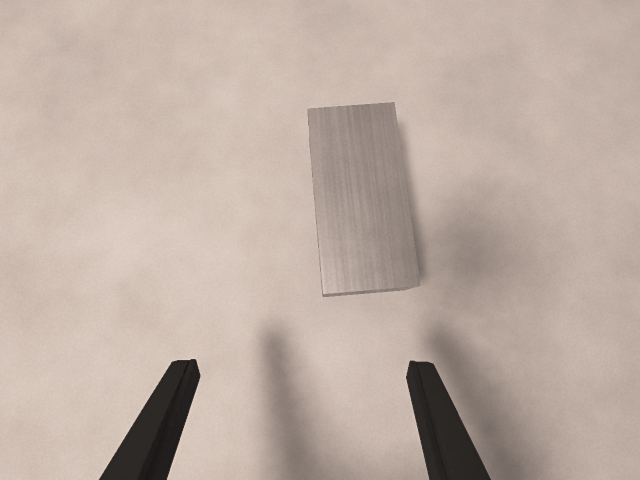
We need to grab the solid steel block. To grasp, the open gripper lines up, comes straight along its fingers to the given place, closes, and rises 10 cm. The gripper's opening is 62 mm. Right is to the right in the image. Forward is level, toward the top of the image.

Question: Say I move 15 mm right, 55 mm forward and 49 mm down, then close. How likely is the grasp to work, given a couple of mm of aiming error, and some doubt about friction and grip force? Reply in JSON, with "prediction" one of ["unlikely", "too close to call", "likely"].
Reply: {"prediction": "too close to call"}
